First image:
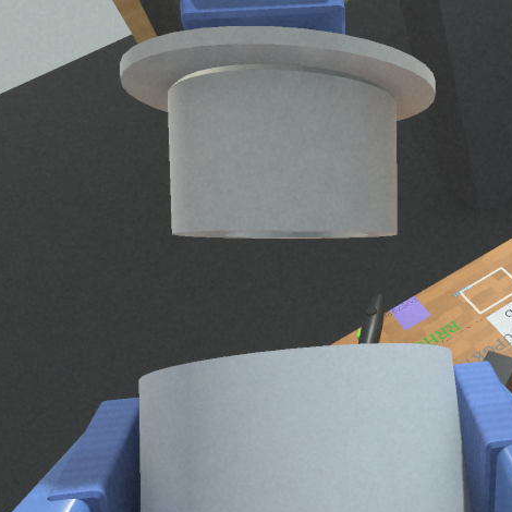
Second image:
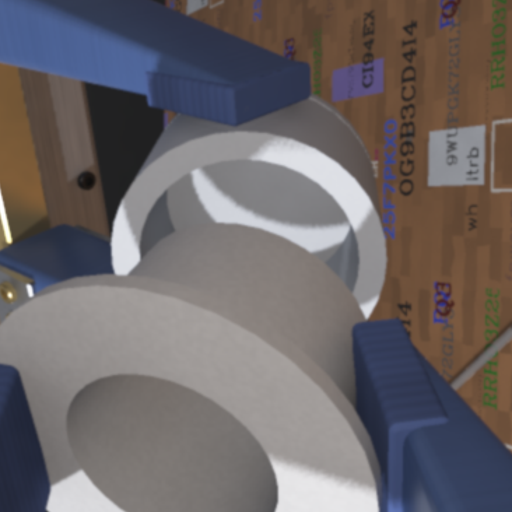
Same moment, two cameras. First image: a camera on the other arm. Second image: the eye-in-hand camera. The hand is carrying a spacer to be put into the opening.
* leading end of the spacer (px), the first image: [288, 234]
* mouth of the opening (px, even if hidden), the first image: [302, 369]
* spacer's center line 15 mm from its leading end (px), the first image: [286, 137]
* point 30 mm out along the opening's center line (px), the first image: [288, 178]
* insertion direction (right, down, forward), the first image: [0.11, 0.97, -0.22]
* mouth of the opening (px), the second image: [249, 262]
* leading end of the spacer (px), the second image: [248, 334]
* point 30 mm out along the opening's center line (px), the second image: [227, 380]
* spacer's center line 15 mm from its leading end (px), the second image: [200, 413]
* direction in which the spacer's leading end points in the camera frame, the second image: [0.28, -0.50, 0.82]
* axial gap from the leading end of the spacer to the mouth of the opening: 21.3 mm
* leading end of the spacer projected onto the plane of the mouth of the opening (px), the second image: [260, 258]
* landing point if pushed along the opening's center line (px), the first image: [298, 370]

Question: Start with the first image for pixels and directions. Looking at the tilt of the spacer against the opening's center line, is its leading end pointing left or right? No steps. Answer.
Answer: left

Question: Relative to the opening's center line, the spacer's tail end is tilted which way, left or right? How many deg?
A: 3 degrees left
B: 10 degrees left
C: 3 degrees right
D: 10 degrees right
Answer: C

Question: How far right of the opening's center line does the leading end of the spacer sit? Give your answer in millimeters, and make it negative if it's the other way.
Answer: -0.6

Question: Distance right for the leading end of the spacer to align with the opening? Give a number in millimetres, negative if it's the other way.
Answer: 0.6

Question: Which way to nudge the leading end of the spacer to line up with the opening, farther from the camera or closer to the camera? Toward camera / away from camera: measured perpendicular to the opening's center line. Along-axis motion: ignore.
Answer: closer

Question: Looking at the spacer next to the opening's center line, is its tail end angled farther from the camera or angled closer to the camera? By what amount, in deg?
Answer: 17 degrees closer

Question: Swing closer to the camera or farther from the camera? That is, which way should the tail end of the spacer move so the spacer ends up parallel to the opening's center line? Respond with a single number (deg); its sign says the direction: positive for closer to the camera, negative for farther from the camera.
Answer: -17
